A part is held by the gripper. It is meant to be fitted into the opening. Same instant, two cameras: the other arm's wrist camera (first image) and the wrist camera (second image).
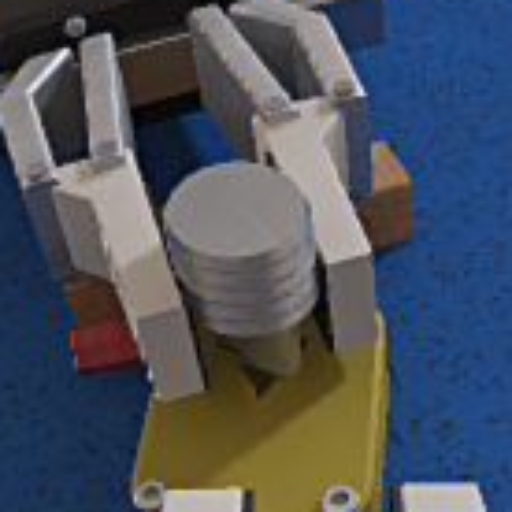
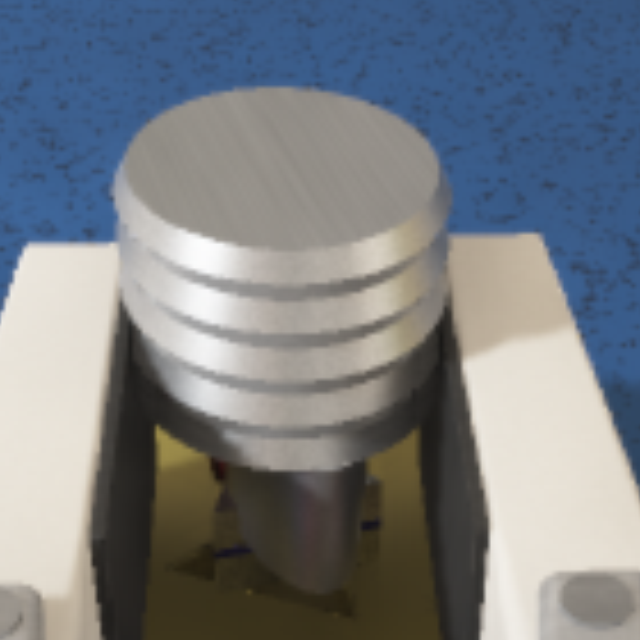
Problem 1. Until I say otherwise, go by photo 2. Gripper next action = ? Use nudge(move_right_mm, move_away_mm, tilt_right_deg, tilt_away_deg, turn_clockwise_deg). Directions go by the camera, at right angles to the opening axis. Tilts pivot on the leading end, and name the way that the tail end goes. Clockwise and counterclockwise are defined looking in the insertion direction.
nudge(-0.3, 0.1, -1, -1, 38)
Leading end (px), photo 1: (262, 355)
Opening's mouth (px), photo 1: (265, 357)
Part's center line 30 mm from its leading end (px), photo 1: (242, 246)
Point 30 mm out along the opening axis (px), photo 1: (246, 248)
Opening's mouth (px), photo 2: (281, 554)
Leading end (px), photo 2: (285, 548)
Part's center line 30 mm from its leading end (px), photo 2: (282, 268)
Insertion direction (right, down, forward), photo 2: [0.02, 0.86, 0.51]
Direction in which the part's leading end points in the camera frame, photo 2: [0.01, 0.86, 0.50]
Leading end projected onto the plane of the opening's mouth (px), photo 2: (285, 555)
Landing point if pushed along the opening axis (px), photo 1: (263, 358)
